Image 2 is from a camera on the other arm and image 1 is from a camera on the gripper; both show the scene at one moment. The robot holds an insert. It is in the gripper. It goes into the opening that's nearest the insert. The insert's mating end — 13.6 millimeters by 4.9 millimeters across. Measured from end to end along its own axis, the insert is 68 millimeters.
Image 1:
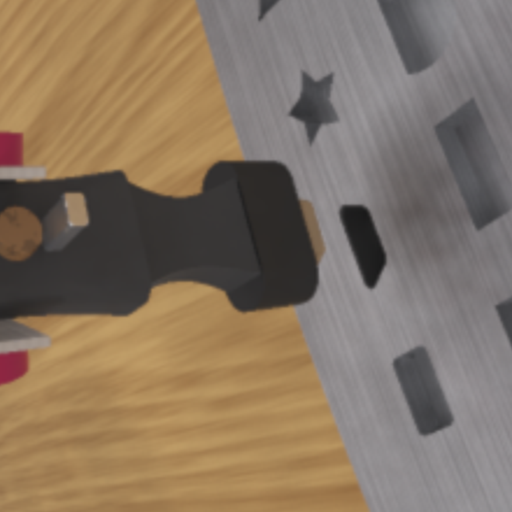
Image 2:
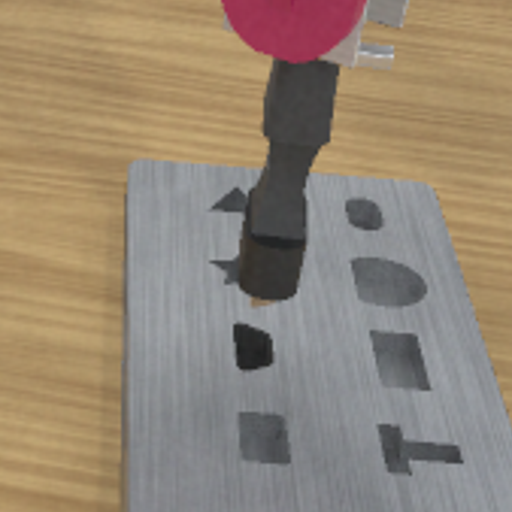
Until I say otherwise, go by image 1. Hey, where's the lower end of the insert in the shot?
x=310, y=230

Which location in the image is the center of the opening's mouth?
x=364, y=241

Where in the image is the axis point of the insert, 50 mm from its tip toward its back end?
x=26, y=249

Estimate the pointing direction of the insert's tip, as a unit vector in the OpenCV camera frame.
[0.63, -0.02, 0.77]

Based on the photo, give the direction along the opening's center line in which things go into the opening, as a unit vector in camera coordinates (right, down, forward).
[0.63, -0.02, 0.77]

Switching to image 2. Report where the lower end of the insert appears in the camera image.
x=263, y=290

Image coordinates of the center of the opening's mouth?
x=253, y=347

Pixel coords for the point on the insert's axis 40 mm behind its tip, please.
x=300, y=94

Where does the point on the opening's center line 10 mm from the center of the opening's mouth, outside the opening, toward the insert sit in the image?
x=262, y=303

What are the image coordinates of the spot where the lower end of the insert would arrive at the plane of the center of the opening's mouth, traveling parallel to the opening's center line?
x=253, y=339

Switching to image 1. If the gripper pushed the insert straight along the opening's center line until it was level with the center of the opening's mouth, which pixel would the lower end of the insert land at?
x=359, y=227

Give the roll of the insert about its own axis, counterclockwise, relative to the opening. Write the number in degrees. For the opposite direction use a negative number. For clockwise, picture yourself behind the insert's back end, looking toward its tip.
-4.5

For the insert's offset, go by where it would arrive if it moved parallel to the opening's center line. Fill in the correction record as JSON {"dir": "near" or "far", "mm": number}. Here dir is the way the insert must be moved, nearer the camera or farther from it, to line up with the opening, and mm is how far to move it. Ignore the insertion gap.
{"dir": "near", "mm": 1}

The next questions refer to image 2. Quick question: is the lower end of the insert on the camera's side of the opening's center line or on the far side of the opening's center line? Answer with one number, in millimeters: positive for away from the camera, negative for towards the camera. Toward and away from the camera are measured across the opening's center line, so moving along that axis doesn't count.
3

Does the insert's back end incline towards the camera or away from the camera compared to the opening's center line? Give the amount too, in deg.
0.0°
